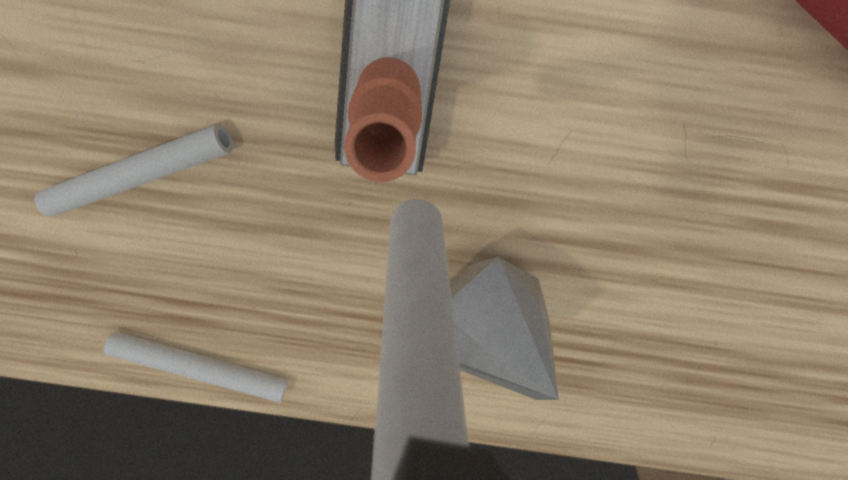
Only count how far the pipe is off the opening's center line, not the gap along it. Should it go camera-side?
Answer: Yes.
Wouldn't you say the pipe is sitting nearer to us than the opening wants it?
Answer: No
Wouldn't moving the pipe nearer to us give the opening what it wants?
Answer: Yes
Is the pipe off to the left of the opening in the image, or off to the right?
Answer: It's off to the right.
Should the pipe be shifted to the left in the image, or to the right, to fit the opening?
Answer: It should be shifted to the left.
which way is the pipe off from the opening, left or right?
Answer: right
